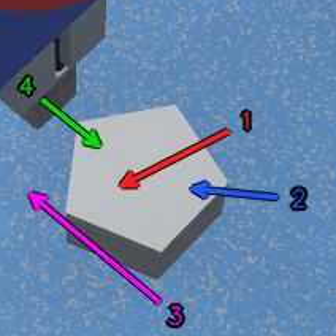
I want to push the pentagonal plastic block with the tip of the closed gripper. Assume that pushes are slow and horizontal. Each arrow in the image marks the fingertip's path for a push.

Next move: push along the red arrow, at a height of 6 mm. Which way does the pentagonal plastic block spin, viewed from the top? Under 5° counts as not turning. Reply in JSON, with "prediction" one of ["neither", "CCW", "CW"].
{"prediction": "CCW"}
